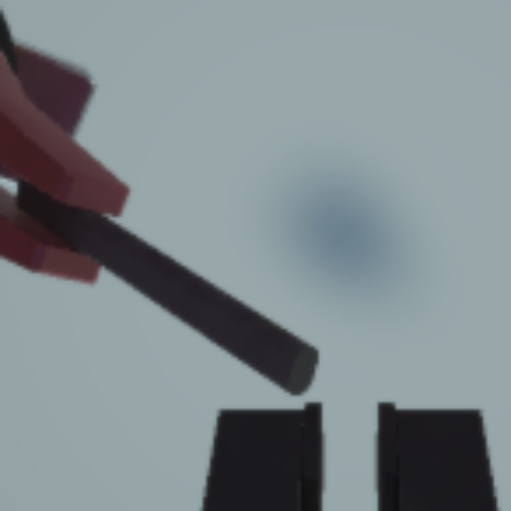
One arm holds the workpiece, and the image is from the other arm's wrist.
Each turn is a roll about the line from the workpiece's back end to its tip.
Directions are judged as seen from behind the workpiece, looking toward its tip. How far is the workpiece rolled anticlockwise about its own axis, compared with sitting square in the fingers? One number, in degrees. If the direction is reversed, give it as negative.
-13
